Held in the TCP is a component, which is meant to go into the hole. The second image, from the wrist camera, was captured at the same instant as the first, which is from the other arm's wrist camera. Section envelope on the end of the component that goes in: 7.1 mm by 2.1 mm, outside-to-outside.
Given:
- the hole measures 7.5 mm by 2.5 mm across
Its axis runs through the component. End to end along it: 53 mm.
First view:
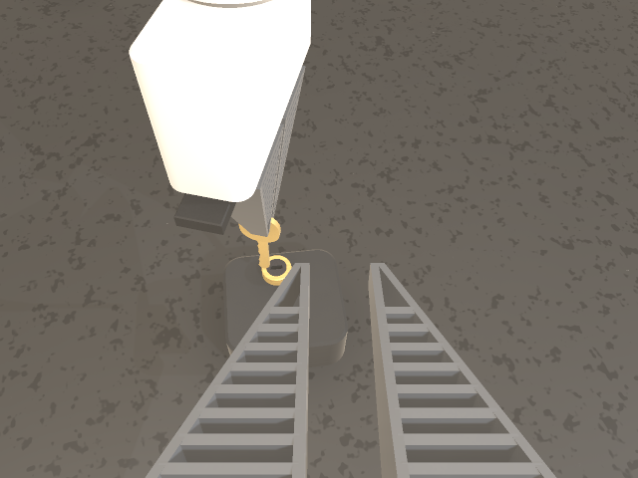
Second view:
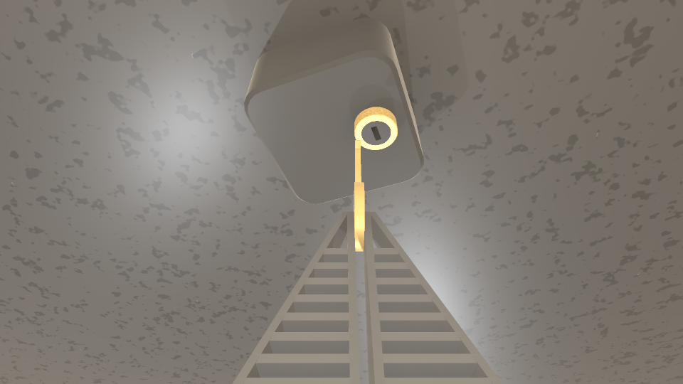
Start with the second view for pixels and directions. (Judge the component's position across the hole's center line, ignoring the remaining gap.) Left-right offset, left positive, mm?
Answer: 8.1 mm
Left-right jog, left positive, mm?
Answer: -8.1 mm
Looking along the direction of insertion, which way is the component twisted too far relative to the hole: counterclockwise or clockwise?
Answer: clockwise
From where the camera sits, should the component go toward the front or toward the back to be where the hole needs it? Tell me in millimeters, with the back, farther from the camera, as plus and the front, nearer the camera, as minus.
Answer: +5.6 mm
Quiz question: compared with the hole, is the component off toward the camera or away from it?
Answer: Toward it
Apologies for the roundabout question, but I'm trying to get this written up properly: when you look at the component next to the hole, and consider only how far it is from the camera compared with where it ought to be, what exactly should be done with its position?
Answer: Move it farther from the camera
